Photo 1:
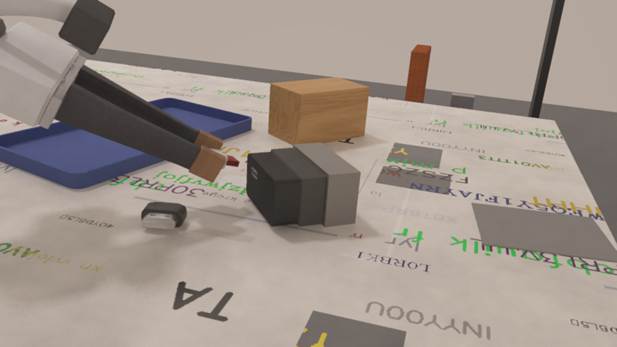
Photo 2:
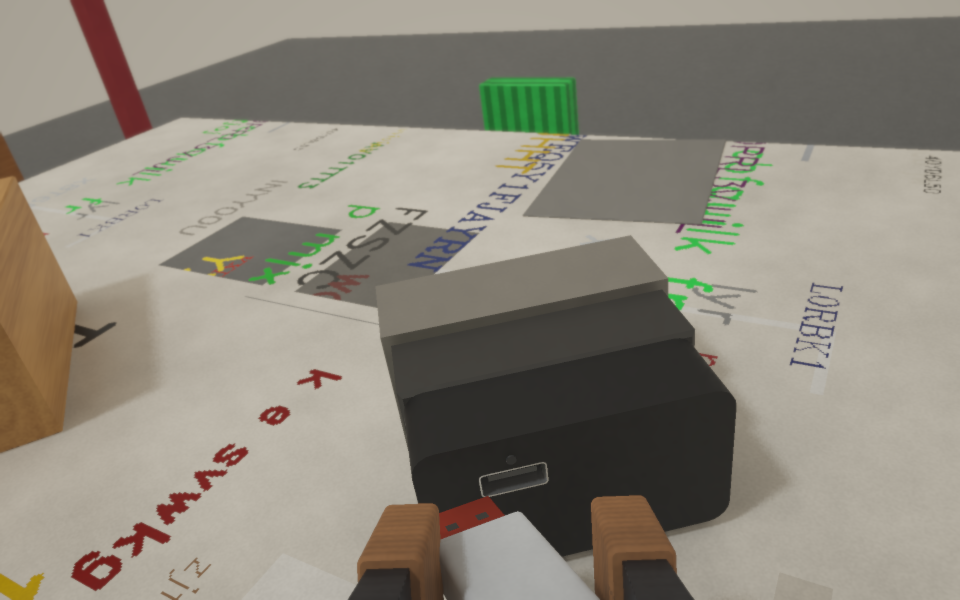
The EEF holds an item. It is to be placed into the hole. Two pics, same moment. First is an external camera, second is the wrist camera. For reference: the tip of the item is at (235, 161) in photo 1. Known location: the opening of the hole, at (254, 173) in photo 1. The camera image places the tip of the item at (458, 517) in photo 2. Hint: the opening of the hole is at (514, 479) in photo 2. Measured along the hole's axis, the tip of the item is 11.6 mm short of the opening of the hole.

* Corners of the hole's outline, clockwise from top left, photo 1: (251, 166), (257, 172), (256, 179), (251, 173)
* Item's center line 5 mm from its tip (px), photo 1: (229, 160)
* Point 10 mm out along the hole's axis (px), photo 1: (241, 174)
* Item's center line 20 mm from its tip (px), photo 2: (502, 580)
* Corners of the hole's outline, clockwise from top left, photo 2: (479, 477), (544, 462), (547, 482), (483, 496)
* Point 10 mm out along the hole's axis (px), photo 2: (525, 519)
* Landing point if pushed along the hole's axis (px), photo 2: (449, 470)
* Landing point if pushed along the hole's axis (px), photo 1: (249, 160)
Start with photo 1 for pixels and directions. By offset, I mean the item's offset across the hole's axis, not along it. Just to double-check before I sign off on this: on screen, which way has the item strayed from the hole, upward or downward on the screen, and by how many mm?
Upward, 9.8 mm
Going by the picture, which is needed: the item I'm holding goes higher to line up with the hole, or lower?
lower
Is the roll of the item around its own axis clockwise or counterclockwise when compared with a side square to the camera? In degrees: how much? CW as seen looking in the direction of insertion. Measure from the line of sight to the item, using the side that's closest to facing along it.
Unclear from this view: probably between 38° clockwise and 8° clockwise. A closer look or another angle would help.
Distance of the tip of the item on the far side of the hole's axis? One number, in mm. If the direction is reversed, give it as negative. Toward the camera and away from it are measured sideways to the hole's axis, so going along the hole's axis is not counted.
+8.7
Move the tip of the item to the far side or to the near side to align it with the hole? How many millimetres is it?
Near side, 8.7 mm
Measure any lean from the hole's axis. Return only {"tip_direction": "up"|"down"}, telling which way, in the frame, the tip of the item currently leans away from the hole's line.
{"tip_direction": "down"}
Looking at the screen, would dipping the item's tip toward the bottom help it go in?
No
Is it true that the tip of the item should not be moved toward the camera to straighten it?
No
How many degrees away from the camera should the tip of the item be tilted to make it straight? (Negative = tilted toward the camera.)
-19°
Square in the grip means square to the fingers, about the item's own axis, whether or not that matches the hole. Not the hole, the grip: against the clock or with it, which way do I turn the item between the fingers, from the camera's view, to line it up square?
with
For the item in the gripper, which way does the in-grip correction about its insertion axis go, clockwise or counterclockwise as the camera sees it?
clockwise
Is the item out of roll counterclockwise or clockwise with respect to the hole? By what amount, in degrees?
Clockwise, 2°
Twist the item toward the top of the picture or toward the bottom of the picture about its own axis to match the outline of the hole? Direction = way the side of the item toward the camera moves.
Up
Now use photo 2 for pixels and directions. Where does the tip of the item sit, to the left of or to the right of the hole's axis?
Left
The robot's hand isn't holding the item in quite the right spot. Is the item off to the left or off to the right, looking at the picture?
It's off to the left.
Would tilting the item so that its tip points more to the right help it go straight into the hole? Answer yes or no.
yes
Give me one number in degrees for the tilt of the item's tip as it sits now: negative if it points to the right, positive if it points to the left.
+14°
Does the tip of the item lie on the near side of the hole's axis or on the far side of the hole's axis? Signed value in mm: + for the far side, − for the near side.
-6.5
